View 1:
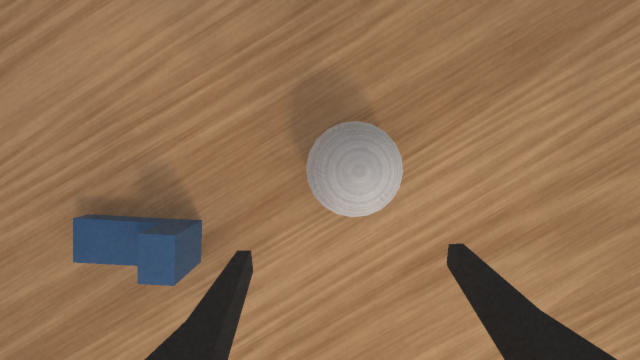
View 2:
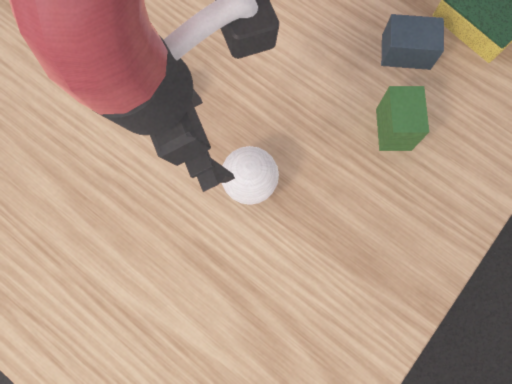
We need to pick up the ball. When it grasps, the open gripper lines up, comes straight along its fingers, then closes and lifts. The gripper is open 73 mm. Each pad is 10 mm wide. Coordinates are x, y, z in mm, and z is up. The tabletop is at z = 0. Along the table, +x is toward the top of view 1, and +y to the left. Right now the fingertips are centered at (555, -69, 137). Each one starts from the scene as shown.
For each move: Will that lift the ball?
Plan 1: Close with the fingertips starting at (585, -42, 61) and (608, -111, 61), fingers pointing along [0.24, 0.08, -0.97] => No.
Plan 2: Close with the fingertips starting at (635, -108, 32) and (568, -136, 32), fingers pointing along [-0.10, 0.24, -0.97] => No.
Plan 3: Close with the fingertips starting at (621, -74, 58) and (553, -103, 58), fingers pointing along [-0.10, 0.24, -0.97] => No.
